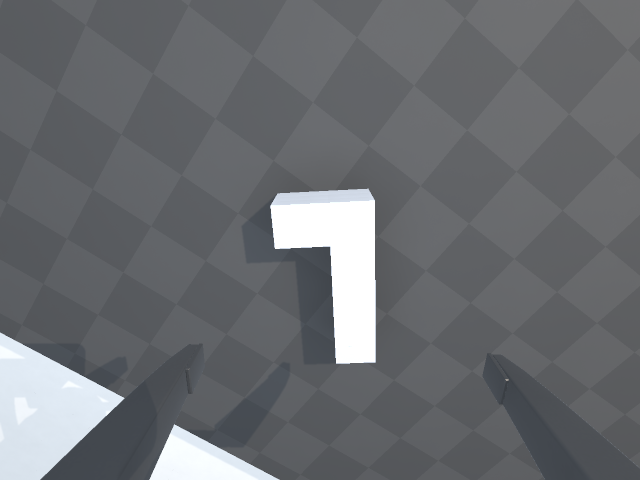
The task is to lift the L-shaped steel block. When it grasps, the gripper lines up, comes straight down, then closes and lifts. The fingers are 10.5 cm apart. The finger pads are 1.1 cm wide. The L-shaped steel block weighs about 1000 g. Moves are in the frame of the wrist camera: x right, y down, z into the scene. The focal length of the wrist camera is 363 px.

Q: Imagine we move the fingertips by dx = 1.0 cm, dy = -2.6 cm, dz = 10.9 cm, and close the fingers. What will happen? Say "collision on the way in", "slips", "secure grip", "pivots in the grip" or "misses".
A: secure grip

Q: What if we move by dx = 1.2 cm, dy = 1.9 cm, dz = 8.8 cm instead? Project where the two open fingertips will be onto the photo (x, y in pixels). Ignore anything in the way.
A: (269, 340) and (439, 346)

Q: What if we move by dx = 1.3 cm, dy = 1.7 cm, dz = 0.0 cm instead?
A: (237, 399) and (517, 409)

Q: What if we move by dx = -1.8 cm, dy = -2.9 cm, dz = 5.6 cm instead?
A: (203, 266) and (401, 273)

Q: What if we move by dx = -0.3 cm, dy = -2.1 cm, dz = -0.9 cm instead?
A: (188, 303) and (487, 313)
